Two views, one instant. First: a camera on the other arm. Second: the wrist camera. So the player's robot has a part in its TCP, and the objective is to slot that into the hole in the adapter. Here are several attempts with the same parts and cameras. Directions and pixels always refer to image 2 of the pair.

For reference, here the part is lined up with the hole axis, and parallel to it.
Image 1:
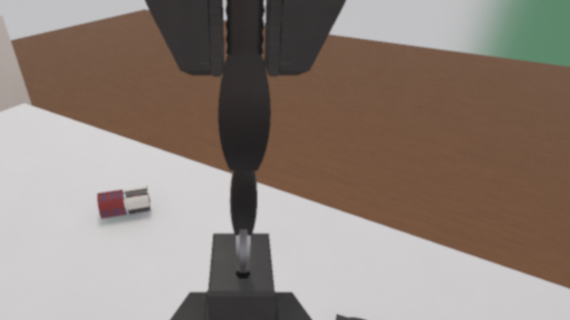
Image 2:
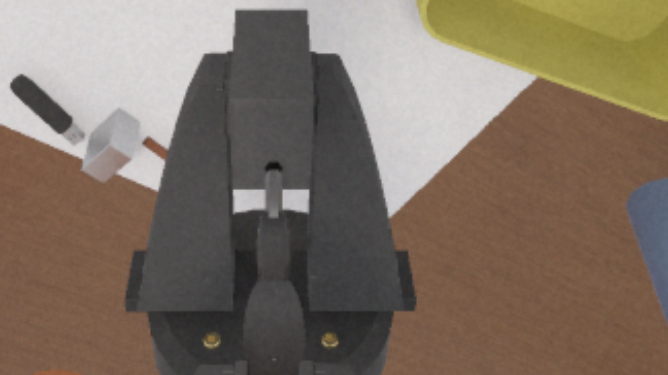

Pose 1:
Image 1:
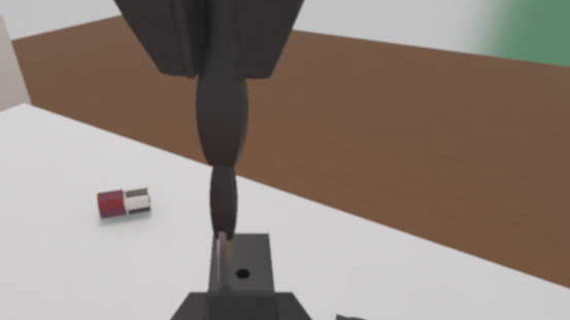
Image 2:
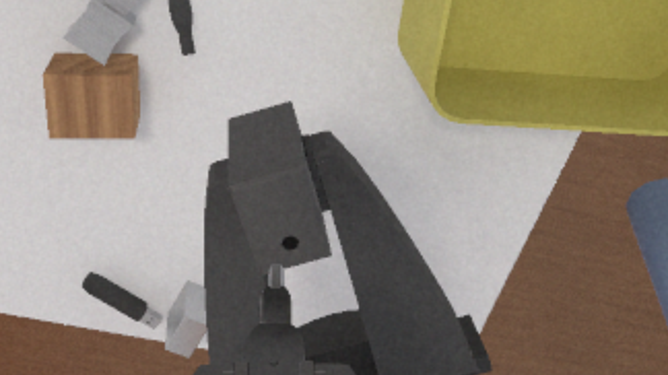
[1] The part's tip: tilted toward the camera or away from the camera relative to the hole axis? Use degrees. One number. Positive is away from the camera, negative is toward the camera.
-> +13
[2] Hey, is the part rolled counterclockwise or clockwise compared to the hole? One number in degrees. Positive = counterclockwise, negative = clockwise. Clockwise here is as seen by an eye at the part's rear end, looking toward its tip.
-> -16
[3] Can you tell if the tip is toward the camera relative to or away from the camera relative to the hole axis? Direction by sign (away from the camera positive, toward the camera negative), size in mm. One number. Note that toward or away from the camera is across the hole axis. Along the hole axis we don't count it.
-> +5.5
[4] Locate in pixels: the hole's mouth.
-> (290, 243)
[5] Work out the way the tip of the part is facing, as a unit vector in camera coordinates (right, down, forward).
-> [0.00, -0.20, 0.98]
